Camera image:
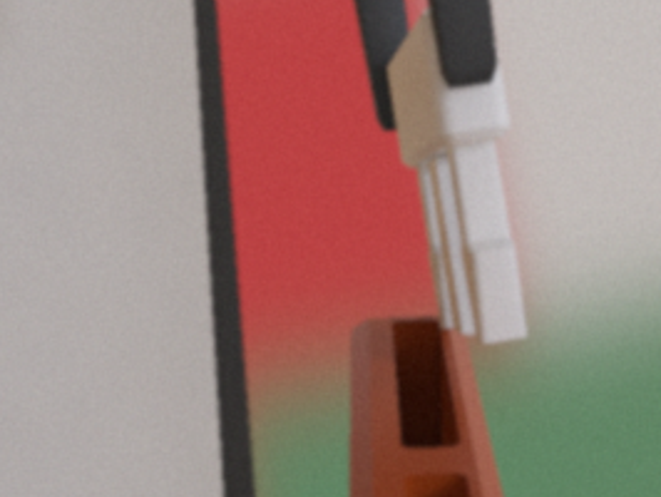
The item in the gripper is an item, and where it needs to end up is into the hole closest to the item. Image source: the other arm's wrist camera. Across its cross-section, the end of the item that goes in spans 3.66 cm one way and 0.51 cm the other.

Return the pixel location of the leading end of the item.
(479, 331)
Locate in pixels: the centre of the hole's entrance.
(422, 375)
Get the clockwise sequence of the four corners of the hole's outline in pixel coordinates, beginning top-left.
(391, 320), (438, 318), (462, 446), (401, 449)
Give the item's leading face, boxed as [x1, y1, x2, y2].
[440, 320, 527, 344]
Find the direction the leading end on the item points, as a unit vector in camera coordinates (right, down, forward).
[0.16, 0.98, -0.16]
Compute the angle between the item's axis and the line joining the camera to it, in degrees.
85 degrees
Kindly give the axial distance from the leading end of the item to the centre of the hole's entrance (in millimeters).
5.2 mm
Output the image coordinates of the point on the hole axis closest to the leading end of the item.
(421, 334)
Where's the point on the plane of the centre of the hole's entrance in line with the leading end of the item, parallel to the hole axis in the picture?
(479, 373)
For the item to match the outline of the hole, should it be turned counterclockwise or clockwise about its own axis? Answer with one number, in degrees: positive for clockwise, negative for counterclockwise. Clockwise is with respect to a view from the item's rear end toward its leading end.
5
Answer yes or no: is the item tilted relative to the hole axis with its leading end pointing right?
yes
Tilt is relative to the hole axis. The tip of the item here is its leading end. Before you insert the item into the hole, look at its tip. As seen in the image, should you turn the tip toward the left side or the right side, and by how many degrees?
The left side, 8 degrees
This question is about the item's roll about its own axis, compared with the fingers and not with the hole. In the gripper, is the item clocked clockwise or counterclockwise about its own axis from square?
clockwise
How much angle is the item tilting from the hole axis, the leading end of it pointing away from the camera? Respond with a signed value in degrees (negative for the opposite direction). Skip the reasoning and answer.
-16
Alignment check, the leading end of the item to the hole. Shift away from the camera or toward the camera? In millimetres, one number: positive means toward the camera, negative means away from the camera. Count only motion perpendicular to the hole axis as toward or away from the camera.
0.6
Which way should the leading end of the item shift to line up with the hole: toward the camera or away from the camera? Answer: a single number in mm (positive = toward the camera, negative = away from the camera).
0.6
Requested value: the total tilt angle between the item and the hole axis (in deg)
18 degrees
